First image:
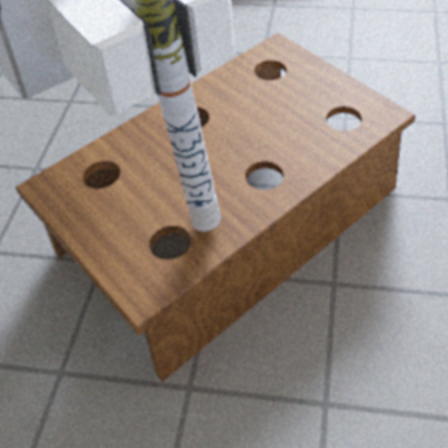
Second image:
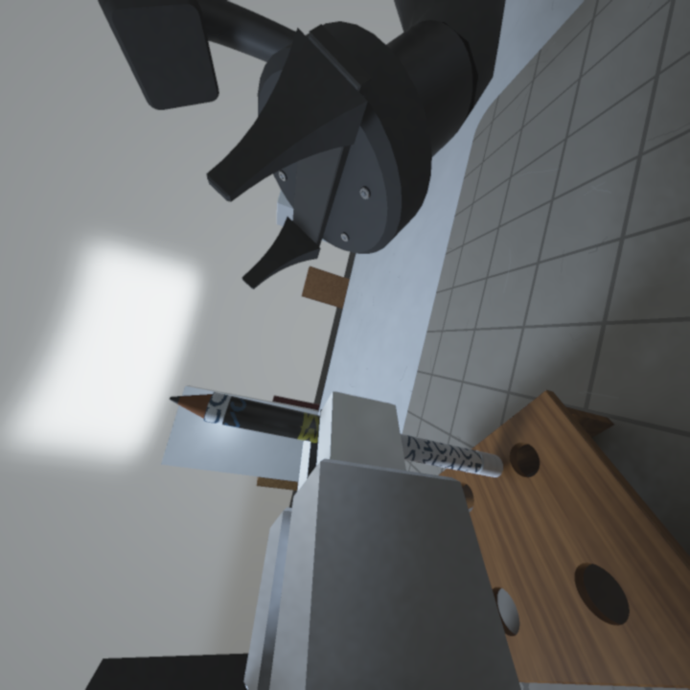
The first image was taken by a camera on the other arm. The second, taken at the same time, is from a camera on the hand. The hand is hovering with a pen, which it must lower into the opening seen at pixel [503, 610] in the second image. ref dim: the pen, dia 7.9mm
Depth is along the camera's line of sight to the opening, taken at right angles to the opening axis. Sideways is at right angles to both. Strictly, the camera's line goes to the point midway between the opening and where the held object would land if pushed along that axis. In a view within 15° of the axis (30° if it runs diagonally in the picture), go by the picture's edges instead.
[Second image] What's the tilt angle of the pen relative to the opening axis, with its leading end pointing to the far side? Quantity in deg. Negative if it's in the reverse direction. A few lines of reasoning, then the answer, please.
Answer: If it were straight, the pen would be seen about 44° from end-on
It's seen about 41° from end-on
Its tail end leans 44 - 41 = 3° to the near side, so its leading end points to the far side
=> 3

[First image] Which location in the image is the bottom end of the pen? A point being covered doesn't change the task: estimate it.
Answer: x=206, y=221

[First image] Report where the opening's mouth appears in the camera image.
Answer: x=192, y=118

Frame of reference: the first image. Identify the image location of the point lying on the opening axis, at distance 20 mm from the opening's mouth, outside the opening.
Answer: x=185, y=69

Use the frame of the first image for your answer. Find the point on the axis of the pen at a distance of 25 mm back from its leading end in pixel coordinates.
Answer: x=191, y=159

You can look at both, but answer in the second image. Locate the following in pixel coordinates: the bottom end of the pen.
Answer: x=495, y=466

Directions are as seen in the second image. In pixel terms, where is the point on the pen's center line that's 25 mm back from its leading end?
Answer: x=442, y=454

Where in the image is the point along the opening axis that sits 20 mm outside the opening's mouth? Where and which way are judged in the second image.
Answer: x=452, y=610

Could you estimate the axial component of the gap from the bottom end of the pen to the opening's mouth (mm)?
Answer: 1.7

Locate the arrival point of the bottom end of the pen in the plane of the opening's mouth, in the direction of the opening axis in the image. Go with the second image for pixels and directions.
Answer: x=499, y=466

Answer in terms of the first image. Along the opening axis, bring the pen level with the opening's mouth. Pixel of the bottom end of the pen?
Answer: x=207, y=224
